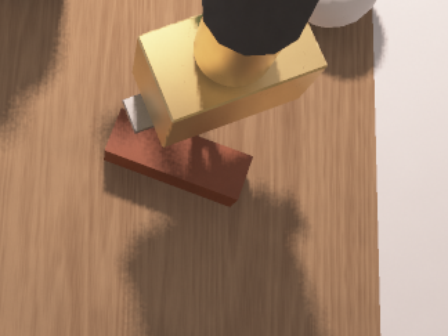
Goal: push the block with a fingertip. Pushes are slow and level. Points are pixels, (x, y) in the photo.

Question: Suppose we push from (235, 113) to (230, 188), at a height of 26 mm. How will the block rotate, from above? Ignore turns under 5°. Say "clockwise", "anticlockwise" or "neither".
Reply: clockwise
